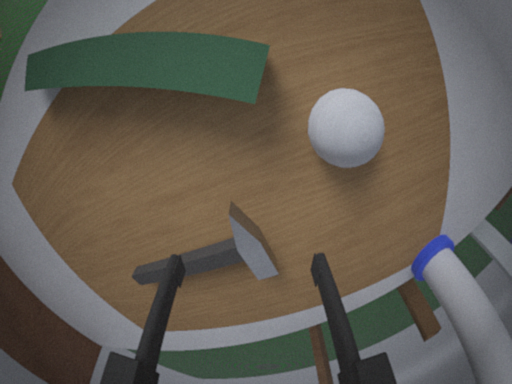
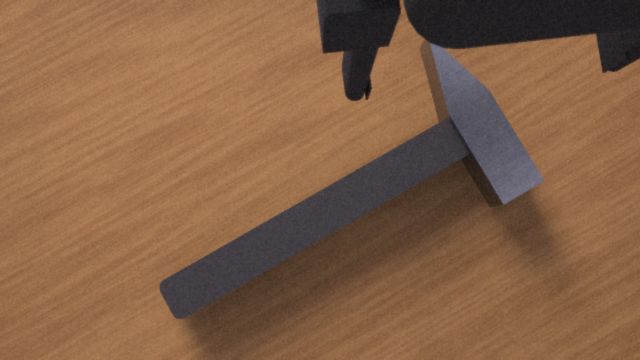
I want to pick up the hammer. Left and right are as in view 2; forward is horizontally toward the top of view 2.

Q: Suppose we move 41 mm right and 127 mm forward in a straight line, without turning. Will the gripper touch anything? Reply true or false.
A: false
